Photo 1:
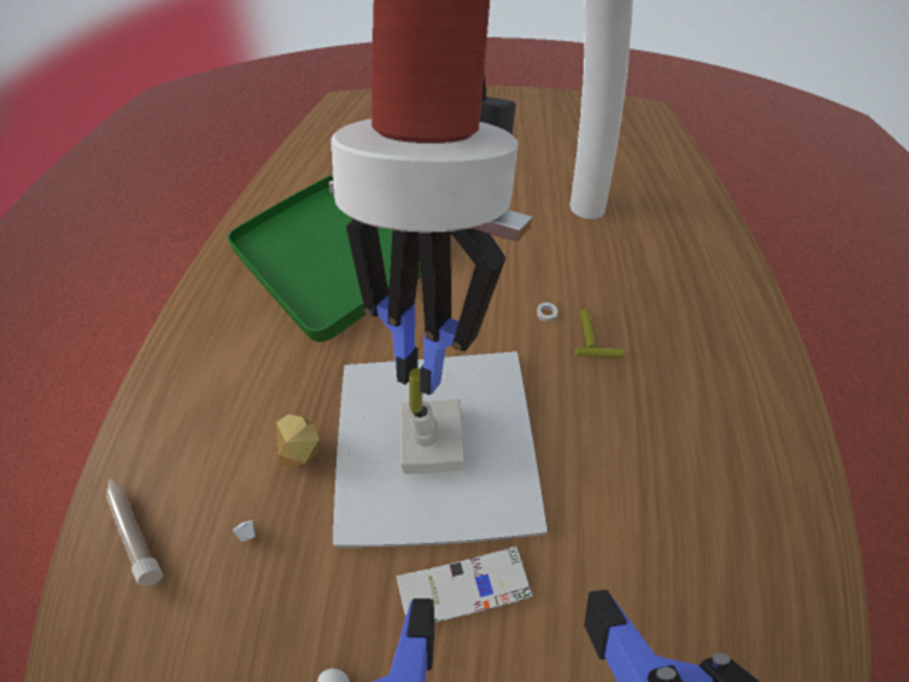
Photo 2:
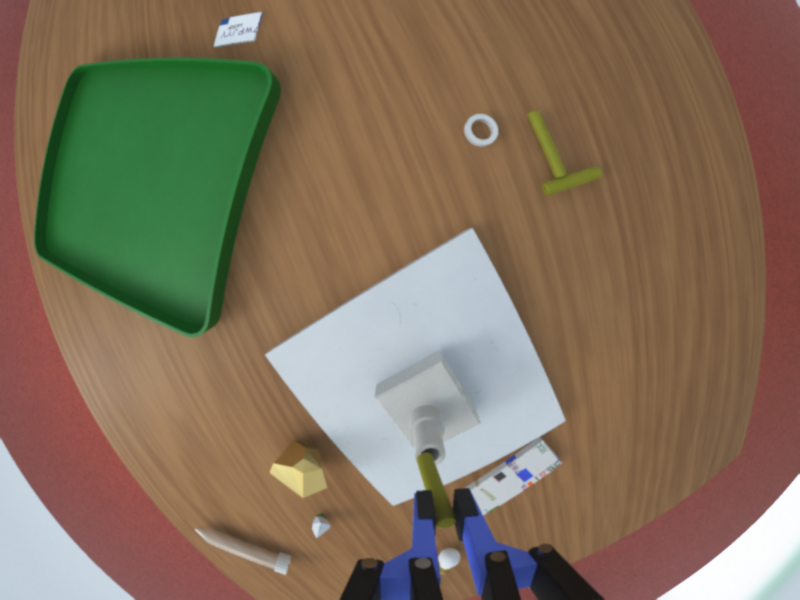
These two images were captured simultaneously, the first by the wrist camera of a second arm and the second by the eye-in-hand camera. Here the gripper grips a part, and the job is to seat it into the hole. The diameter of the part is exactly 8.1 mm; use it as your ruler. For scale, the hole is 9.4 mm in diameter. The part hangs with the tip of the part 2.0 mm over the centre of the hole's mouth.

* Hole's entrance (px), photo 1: [420, 410]
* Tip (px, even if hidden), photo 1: [415, 407]
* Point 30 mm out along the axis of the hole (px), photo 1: [414, 385]
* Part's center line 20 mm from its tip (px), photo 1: [416, 392]
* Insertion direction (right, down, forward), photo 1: [0.05, 0.62, 0.79]
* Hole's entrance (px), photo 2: [430, 455]
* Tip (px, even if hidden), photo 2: [424, 458]
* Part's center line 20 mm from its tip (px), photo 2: [433, 485]
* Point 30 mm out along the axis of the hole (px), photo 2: [435, 499]
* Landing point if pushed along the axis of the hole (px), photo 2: [424, 455]
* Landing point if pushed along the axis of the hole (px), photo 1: [416, 408]

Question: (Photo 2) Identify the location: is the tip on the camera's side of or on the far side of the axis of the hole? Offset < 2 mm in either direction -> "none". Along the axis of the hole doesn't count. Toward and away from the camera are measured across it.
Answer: none

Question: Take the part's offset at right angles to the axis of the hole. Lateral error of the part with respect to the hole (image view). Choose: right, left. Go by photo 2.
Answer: Left

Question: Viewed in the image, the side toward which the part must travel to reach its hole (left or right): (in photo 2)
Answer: Right

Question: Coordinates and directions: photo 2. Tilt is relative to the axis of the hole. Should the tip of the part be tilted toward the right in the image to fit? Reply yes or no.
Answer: yes

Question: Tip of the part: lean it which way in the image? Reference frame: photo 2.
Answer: Right

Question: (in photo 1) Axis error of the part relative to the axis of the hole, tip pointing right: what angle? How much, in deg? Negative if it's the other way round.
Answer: -7
